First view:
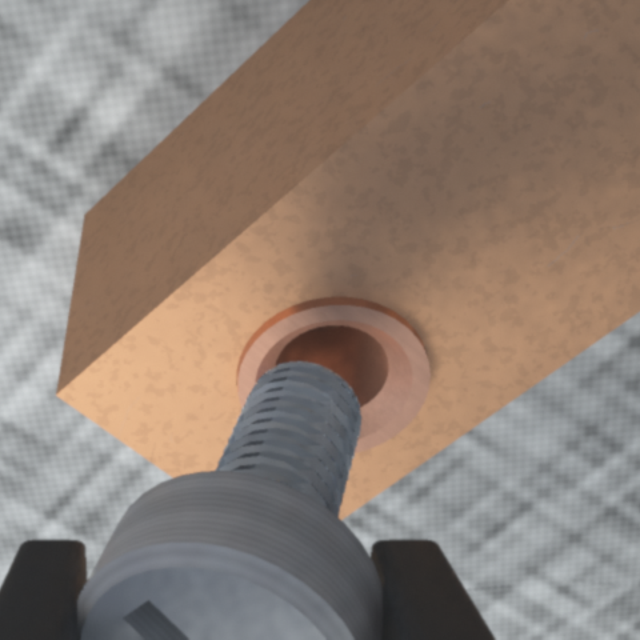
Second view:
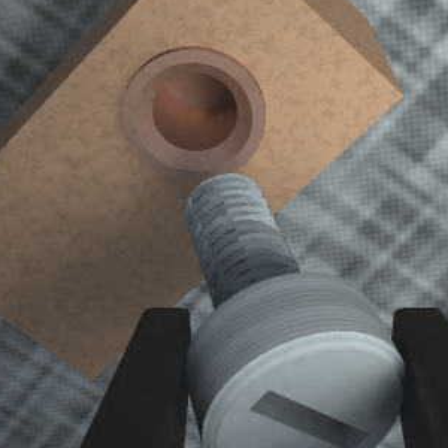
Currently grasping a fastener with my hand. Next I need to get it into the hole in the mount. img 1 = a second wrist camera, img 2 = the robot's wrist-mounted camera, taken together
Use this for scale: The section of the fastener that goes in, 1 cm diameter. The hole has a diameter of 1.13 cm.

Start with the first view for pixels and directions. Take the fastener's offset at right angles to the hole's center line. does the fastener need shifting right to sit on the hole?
yes
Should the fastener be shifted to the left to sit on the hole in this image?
No
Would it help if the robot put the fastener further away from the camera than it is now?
Yes
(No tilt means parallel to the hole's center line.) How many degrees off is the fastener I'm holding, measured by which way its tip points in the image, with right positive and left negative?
14.1°
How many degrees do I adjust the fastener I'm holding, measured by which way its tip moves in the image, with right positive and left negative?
-14.1°
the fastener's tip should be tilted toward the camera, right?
yes
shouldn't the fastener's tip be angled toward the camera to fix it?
yes
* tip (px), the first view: (305, 409)
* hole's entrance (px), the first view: (333, 384)
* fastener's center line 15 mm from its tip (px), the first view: (268, 514)
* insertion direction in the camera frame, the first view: [0.00, -0.52, 0.85]
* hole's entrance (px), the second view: (193, 118)
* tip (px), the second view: (223, 205)
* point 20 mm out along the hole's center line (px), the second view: (180, 192)
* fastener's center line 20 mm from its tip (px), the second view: (272, 324)
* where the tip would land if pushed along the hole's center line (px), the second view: (226, 162)
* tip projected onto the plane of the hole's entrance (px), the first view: (294, 330)
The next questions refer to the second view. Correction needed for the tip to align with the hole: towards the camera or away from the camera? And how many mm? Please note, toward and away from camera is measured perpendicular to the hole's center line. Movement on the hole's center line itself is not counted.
6 mm towards
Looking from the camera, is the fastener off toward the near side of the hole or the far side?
Far side
